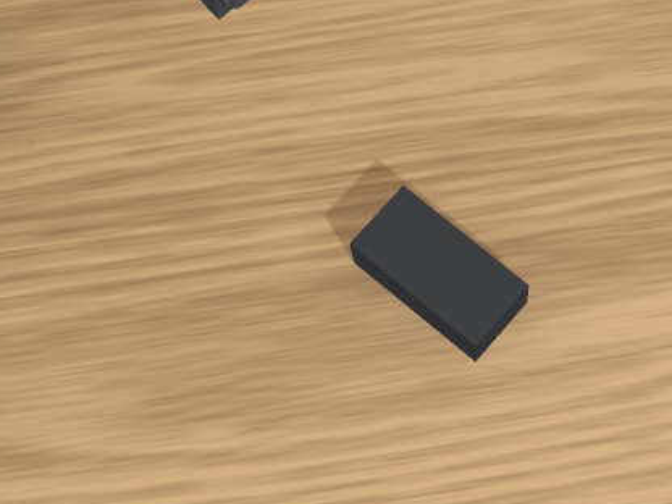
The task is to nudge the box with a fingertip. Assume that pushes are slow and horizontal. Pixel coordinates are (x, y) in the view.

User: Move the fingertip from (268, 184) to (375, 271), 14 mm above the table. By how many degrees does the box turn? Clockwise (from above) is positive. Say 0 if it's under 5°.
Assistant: -9
